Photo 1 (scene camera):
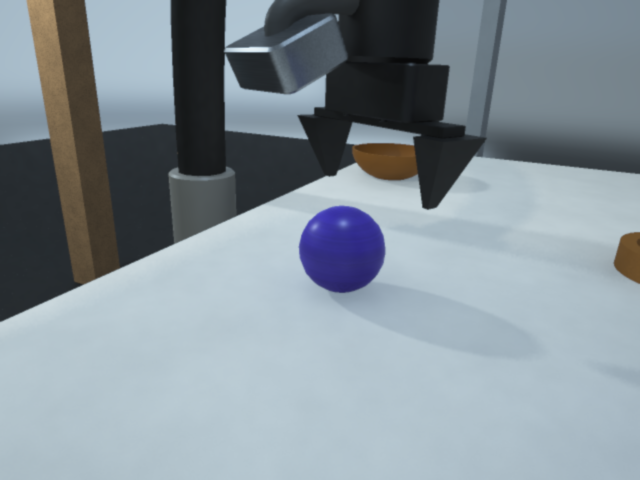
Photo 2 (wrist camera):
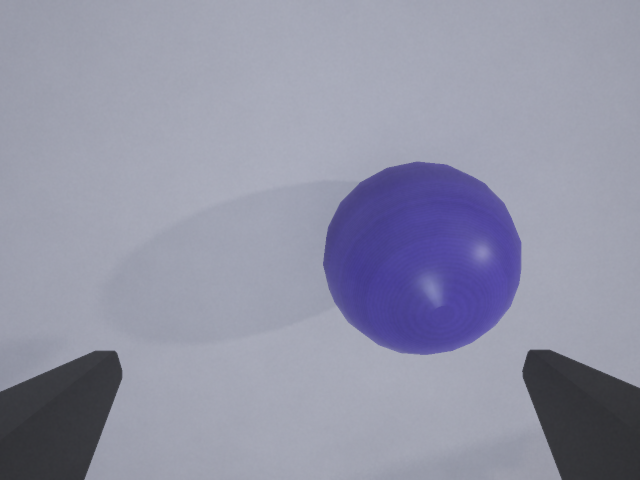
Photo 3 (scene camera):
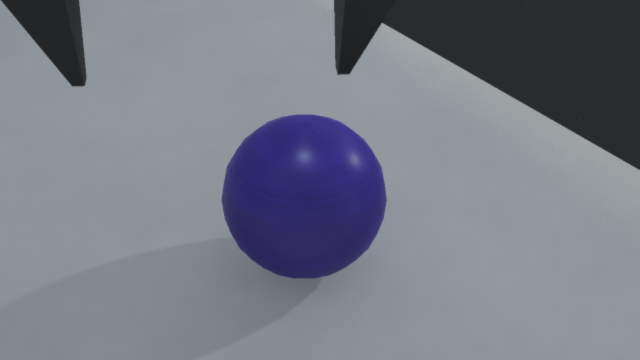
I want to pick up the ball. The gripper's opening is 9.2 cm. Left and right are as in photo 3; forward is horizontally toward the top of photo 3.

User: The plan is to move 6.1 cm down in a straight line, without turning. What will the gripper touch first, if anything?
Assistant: The ball
